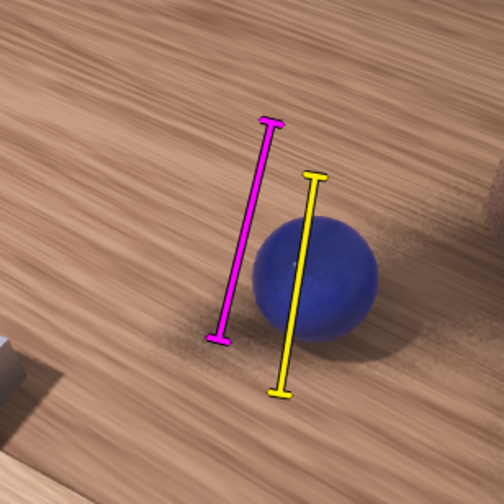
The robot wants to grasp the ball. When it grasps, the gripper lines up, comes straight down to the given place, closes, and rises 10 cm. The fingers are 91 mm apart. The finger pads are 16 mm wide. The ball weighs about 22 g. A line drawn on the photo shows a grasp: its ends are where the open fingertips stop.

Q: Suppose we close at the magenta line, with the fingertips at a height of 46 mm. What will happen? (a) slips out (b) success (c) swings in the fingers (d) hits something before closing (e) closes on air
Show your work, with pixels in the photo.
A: Open fingertips: (218, 339) and (271, 122)
Way in: clear.
Between the pads: nothing. They close 10 mm short of it.
Answer: e
